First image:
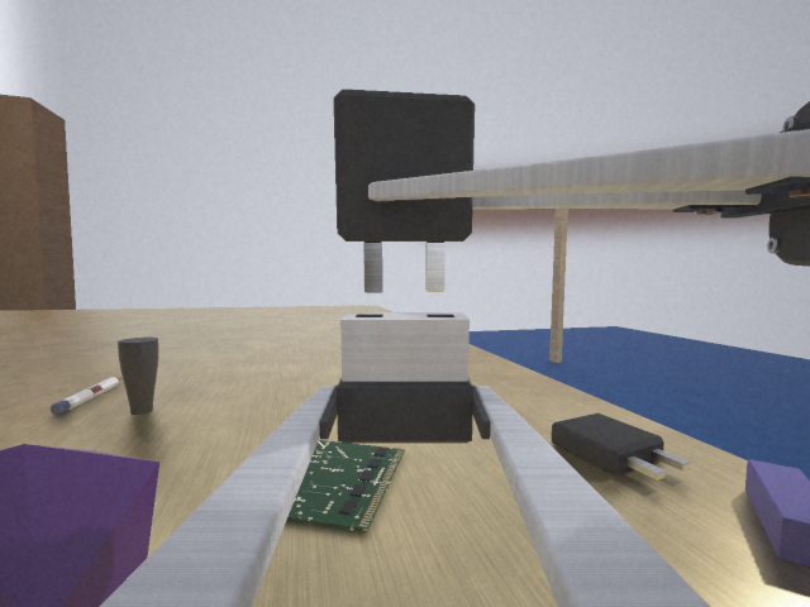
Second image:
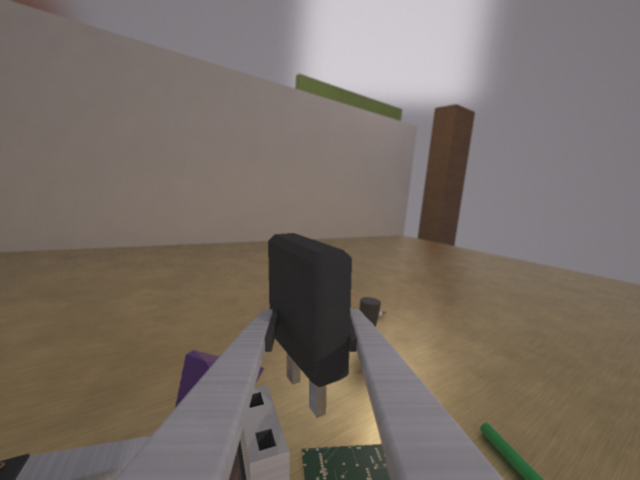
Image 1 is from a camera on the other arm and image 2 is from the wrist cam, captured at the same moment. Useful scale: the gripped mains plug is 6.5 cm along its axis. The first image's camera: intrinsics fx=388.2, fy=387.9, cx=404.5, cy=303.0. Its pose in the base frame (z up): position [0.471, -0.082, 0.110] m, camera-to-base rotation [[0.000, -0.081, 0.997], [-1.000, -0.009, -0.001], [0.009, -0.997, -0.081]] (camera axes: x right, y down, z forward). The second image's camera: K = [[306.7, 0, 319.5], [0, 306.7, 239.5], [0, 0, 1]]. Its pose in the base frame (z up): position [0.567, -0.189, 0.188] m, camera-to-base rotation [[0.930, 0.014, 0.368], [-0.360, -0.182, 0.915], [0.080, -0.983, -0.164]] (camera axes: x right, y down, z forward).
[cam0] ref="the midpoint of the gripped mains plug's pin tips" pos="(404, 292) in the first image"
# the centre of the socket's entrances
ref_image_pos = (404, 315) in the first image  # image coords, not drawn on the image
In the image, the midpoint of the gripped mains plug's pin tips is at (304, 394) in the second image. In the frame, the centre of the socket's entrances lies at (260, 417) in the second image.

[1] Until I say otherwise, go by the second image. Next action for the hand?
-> Turn the gripped mains plug 8° clockwise, as seen from its rear end. Move the gripped mains plug 1.8 cm left and 0.5 cm to the near side. Then guide it straight in.
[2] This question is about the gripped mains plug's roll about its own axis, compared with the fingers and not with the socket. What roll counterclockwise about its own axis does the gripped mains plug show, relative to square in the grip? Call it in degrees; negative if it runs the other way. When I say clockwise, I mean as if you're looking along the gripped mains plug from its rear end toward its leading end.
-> 28
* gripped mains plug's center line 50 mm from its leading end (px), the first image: (404, 144)
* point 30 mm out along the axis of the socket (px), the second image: (258, 347)
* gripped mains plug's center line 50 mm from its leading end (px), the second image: (304, 278)
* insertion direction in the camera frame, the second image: [-0.01, 0.98, 0.18]
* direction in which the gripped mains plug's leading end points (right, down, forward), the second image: [-0.01, 0.98, 0.18]
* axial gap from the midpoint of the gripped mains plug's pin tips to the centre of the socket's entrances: 0.5 cm
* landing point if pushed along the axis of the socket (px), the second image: (304, 405)
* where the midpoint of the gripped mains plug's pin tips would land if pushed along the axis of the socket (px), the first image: (404, 306)
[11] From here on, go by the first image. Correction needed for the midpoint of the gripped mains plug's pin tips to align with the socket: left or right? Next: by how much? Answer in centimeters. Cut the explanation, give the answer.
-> 0.0 cm
